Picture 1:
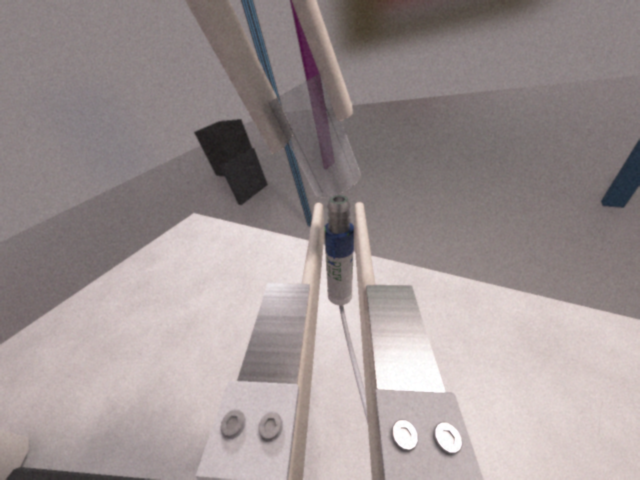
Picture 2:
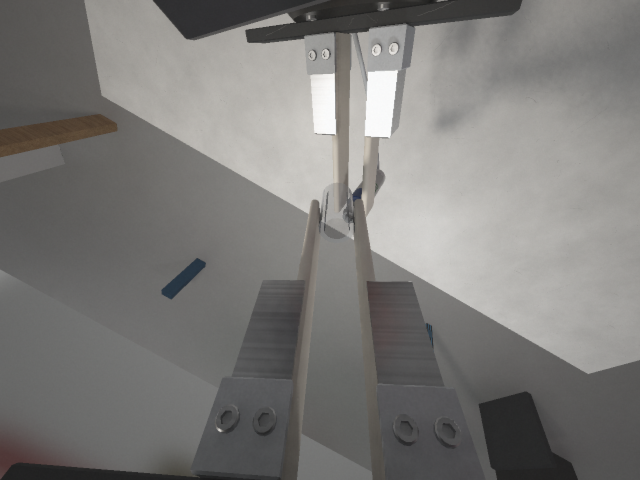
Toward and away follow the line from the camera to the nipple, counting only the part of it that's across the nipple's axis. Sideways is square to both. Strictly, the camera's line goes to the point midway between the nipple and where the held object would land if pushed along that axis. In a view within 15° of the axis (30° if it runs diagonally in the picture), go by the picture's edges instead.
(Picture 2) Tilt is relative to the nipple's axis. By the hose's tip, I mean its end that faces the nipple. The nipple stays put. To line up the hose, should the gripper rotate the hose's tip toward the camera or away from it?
Rotate the tip 11° toward the camera.
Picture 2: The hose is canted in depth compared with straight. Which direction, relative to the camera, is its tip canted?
Away from the camera
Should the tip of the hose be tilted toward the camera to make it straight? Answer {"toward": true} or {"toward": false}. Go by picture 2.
{"toward": true}
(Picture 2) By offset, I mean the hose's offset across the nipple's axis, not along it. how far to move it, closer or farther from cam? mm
farther, 24.1 mm
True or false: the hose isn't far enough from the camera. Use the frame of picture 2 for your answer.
True
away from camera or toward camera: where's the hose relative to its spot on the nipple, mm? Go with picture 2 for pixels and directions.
toward camera, 24.1 mm
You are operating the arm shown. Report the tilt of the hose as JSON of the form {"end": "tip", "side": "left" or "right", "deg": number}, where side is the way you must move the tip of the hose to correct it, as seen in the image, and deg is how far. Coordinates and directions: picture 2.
{"end": "tip", "side": "right", "deg": 19}
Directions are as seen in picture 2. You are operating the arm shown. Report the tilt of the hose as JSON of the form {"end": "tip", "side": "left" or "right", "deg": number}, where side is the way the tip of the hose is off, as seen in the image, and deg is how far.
{"end": "tip", "side": "left", "deg": 19}
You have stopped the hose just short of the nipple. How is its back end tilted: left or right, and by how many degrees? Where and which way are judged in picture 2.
Right, 19°
